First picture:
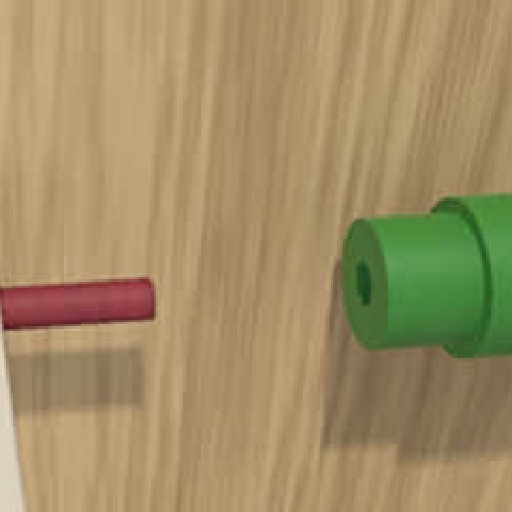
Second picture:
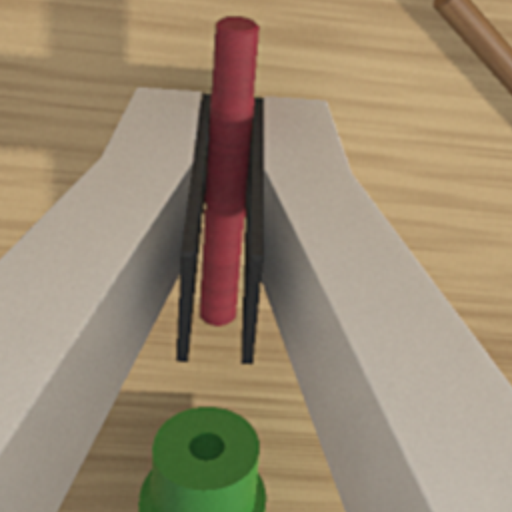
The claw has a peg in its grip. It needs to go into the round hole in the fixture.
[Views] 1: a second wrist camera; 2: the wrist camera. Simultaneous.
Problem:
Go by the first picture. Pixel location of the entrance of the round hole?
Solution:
(363, 284)
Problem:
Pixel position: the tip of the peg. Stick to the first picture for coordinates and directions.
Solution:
(153, 298)
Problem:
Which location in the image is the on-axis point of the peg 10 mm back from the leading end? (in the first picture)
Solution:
(75, 304)
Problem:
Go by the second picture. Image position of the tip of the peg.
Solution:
(217, 315)
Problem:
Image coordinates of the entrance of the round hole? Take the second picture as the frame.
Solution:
(206, 446)
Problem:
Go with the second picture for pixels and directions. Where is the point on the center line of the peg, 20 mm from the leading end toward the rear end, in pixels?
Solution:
(225, 204)
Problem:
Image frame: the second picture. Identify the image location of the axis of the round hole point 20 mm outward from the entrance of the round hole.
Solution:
(213, 353)
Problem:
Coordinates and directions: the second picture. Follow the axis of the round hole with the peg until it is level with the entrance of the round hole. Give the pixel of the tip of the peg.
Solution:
(208, 449)
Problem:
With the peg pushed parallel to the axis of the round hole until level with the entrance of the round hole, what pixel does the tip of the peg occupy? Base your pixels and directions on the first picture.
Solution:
(365, 284)
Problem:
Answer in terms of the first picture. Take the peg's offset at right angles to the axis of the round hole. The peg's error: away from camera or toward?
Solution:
Toward the camera.
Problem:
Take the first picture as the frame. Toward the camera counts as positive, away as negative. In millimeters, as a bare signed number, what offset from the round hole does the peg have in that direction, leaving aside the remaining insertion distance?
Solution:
1
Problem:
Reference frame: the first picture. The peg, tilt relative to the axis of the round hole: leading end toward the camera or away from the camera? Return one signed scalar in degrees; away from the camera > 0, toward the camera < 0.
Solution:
0
